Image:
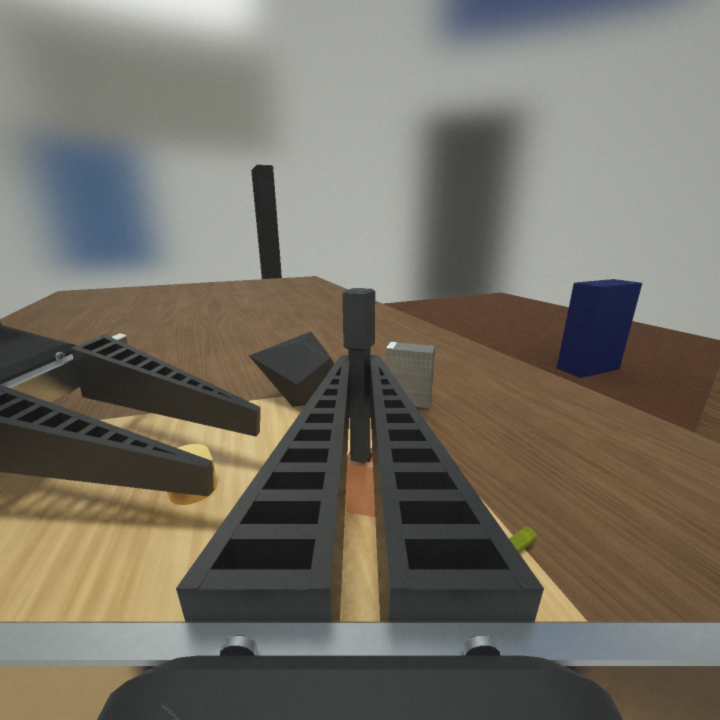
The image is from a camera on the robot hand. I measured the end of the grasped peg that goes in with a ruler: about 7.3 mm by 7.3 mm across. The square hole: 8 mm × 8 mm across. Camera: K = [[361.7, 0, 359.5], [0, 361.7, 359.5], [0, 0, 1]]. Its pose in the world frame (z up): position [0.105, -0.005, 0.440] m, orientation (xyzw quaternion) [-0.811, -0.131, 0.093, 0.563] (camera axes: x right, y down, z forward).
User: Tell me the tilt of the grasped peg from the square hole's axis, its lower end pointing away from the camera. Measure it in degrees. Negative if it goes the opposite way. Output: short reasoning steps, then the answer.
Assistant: If it were straight, the grasped peg would be seen about 54° from end-on
It's seen about 56° from end-on
Its tail end leans 56 - 54 = 2° farther from the camera, so its lower end points closer to the camera
So: -2
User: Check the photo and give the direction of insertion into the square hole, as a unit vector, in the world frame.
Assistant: [0.00, 0.00, -1.00]
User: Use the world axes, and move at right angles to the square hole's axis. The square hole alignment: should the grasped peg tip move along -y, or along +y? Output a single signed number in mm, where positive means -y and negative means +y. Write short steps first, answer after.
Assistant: Move right ≈ 1.6 mm, along [0.95, 0.31, 0.00]
Move farther from the camera ≈ 7.0 mm, along [-0.31, 0.95, 0.00]
y: 1.6 × 0.31 + 7.0 × 0.95 = 7.1 mm
So: -7.1
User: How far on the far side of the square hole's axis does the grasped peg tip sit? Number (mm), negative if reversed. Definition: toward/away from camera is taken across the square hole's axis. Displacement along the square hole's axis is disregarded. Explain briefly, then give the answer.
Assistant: Lower end at [360, 458], square hole at [363, 456]
Gap along the axis ≈ 3.8 mm
Pushed straight in, it lands at [360, 464]
Its miss has a component of 8.6 px closer to the camera
Scale that way ≈ 1.24 px/mm
Offset = 8.6 / 1.24 = 6.9 mm
So: -6.9
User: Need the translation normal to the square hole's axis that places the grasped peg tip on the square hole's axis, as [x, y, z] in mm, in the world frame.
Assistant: [-0.7, 7.1, 0.0]
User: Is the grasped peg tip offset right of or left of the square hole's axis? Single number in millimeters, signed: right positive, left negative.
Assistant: -1.6
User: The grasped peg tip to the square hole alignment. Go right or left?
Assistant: right
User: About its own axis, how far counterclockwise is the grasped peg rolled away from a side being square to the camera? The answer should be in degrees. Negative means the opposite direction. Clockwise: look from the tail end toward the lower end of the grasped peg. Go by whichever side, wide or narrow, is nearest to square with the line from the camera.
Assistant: -24
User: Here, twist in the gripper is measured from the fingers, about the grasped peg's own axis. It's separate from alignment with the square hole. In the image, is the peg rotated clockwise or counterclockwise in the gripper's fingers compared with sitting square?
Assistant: clockwise
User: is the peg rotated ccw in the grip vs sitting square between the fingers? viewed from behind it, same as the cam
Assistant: no
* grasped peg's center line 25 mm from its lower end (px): [360, 411]
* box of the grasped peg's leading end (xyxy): [350, 452, 370, 464]
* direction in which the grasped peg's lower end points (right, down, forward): [0.01, 0.95, 0.32]
